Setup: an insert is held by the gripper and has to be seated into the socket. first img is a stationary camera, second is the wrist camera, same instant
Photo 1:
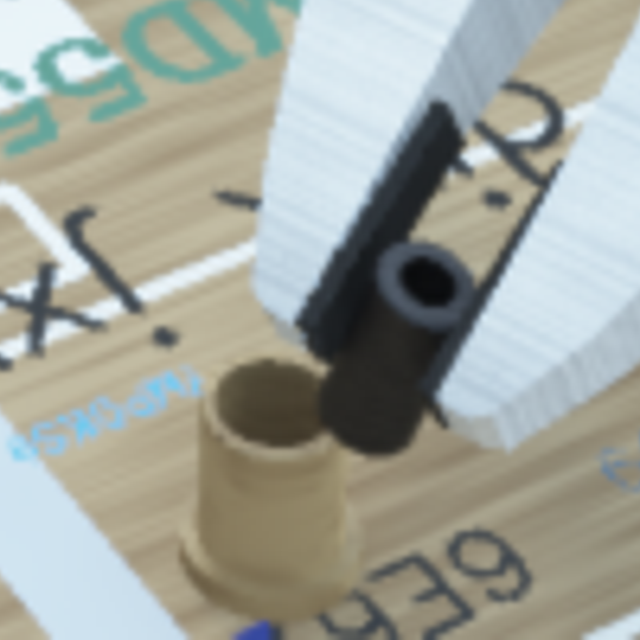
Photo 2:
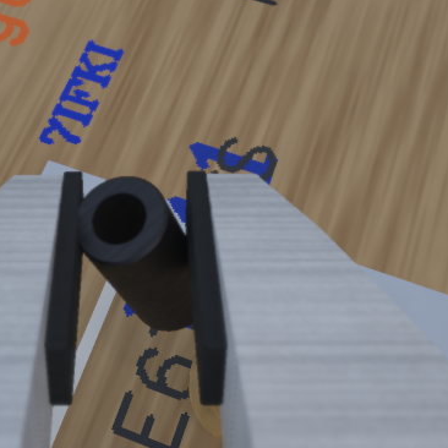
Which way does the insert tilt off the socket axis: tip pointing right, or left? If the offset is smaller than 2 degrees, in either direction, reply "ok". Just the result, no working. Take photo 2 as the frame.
right

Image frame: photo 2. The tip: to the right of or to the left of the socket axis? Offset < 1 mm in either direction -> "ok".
left

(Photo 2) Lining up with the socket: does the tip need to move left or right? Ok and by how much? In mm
15.5 mm right
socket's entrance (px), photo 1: [274, 403]
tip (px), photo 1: [366, 413]
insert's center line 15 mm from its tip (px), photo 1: [403, 334]
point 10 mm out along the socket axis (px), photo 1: [277, 339]
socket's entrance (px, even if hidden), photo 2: [268, 345]
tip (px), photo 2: [170, 291]
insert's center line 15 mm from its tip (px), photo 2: [141, 250]
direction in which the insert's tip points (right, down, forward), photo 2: [0.30, 0.48, 0.83]
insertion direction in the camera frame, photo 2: [0.02, 0.50, 0.87]
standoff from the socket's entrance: 11.0 mm
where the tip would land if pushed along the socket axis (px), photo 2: [168, 317]
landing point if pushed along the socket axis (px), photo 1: [362, 484]

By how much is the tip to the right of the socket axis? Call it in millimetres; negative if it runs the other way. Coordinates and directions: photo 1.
10.4
